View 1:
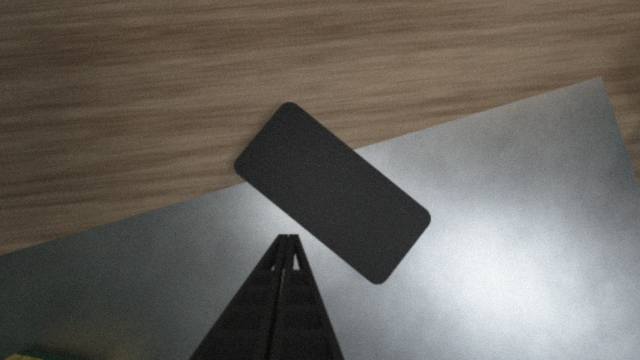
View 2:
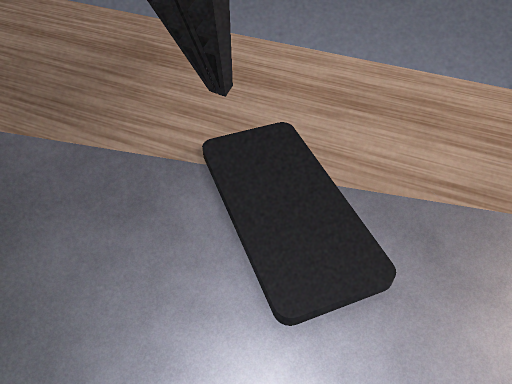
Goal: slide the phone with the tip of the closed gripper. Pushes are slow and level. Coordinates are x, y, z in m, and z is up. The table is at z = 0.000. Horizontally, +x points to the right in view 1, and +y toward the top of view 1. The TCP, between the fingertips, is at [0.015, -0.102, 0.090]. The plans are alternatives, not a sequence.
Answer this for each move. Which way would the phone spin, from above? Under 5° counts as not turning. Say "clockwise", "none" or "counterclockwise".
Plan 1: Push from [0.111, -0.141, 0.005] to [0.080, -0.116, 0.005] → none
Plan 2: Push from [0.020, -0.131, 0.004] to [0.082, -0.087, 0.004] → counterclockwise
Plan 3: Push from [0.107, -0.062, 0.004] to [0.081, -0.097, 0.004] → clockwise
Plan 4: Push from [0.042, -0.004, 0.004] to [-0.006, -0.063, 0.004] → counterclockwise
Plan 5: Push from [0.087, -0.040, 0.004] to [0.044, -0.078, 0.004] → none
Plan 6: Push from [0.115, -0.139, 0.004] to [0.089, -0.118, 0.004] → none
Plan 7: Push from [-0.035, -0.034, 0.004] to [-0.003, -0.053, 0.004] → none
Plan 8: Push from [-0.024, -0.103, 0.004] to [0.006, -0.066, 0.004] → clockwise
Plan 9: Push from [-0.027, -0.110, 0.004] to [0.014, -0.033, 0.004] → clockwise
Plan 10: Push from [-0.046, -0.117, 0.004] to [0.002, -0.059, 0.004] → clockwise
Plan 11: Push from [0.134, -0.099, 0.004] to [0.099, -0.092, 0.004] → none
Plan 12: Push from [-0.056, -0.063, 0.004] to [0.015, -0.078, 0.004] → clockwise
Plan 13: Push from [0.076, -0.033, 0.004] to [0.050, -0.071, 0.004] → none
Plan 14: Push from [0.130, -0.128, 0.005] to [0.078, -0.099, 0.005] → none
